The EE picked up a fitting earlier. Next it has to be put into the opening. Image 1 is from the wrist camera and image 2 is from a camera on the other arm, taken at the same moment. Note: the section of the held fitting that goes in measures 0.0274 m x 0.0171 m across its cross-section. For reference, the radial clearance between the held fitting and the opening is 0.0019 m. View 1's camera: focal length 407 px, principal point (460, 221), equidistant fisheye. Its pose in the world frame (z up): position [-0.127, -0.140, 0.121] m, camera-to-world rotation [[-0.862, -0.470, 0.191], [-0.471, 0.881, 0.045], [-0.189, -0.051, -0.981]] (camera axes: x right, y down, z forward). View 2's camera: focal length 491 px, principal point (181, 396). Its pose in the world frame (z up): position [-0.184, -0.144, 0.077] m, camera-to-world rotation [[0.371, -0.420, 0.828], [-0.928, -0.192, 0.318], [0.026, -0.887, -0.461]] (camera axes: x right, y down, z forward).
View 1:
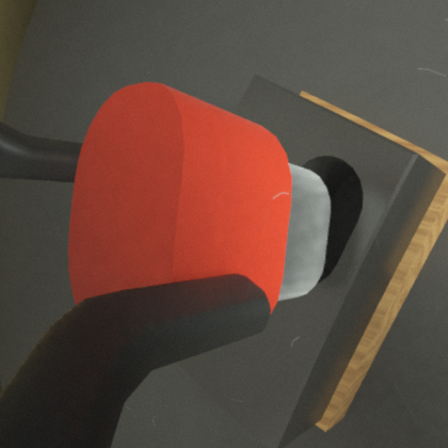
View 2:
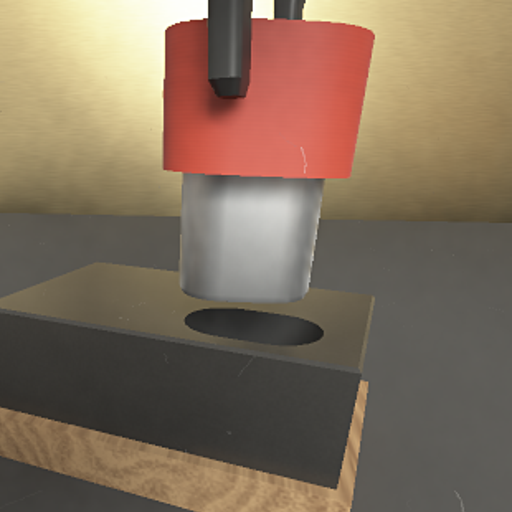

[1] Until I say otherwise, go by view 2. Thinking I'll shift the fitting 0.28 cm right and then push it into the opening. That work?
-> No. Roll the fitting 22° clockwise, as seen from its rear end. Then make that move, and guide it straight in.

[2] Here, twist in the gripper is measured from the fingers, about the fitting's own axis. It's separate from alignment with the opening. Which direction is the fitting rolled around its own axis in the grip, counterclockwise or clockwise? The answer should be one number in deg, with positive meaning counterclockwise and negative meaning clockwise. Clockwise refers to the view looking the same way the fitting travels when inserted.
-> 22
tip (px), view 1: (295, 232)
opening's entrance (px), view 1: (312, 220)
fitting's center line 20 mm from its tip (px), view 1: (232, 228)
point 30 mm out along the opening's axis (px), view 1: (222, 211)
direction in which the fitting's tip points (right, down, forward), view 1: [0.20, 0.06, 0.98]
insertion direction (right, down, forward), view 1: [0.19, 0.05, 0.98]
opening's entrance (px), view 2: (252, 324)
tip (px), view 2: (242, 291)
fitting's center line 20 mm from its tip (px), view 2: (251, 191)
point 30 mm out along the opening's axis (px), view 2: (266, 178)
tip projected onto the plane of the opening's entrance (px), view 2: (239, 325)
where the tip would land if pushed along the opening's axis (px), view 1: (313, 233)
